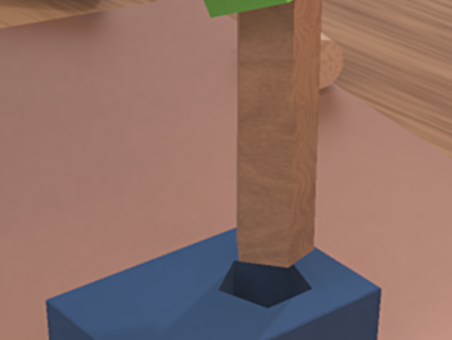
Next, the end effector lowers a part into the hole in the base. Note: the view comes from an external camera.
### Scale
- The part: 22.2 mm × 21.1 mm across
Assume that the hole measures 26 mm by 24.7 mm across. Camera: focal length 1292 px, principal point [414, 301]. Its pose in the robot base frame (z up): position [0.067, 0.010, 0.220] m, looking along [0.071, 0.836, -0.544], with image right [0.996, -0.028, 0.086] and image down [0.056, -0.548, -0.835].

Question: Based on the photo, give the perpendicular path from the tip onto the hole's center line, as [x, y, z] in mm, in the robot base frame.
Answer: [-1.6, -3.8, 0.0]

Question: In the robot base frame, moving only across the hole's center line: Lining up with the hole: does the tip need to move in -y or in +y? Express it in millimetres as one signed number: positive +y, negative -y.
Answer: -3.8

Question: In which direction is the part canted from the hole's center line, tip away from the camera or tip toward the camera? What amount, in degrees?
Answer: Toward, 5.4°

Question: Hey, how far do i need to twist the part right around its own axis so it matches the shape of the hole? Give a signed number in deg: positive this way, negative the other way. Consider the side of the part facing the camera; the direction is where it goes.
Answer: -18.0

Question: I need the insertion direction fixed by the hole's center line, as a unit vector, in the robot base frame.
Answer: [0.00, 0.00, -1.00]

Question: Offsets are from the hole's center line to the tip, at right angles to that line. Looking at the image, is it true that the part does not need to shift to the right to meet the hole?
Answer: Yes

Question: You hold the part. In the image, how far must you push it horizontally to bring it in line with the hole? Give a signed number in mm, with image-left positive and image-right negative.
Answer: +1.8 mm

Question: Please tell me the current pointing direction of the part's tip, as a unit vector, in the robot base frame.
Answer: [0.02, -0.09, -1.00]

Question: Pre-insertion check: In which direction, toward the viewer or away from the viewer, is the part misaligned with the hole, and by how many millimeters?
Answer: Away from the viewer, 3.8 mm
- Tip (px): [272, 249]
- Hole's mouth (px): [264, 281]
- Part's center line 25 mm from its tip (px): [273, 165]
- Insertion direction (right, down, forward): [-0.09, 0.83, 0.54]
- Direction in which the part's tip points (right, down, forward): [-0.07, 0.88, 0.47]

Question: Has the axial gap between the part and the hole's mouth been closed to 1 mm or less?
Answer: No
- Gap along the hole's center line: 8.0 mm
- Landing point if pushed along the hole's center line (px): [271, 274]
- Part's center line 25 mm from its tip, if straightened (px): [274, 169]
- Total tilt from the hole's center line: 5.4°
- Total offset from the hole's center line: 4.1 mm
